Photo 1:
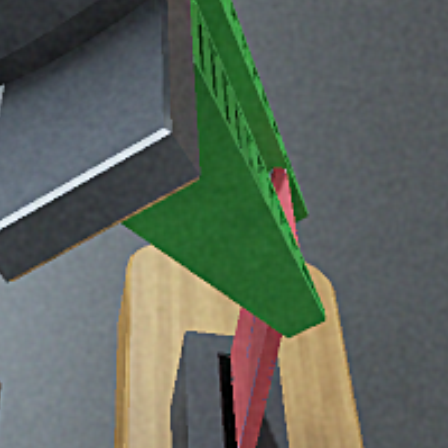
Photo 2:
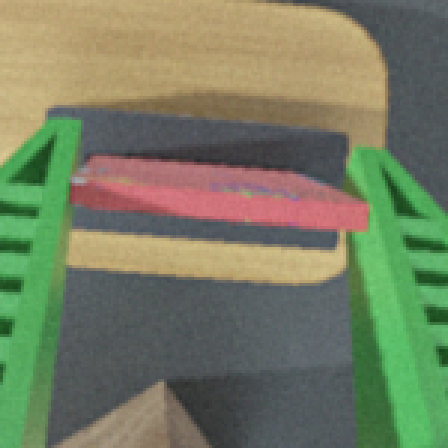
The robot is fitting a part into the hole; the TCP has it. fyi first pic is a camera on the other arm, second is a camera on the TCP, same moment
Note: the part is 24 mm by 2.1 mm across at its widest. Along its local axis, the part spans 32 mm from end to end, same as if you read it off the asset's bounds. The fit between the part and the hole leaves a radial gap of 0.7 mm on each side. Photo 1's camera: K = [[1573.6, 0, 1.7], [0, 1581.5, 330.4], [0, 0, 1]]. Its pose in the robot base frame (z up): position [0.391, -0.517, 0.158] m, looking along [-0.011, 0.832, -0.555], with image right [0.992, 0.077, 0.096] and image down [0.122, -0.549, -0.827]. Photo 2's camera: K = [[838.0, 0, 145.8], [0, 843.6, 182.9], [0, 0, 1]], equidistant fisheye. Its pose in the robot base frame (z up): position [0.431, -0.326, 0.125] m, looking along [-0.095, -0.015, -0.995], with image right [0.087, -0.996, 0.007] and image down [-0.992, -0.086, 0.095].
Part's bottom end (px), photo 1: (240, 405)
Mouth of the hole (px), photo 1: (235, 405)
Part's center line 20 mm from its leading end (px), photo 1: (268, 286)
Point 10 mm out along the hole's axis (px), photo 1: (248, 347)
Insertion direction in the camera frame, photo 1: [-0.10, 0.83, 0.55]
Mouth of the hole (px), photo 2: (194, 179)
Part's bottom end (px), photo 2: (196, 173)
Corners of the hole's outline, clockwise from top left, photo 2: (86, 154), (303, 173), (300, 204), (84, 185)
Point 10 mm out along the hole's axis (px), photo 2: (200, 188)
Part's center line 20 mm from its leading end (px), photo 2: (209, 191)
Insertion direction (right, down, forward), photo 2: [-0.01, -0.10, 1.00]
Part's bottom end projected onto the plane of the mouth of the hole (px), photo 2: (196, 173)
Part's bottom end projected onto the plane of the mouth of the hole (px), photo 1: (240, 406)

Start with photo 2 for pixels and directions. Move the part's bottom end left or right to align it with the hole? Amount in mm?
0.2 mm left

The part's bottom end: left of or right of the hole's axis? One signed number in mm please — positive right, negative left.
0.2
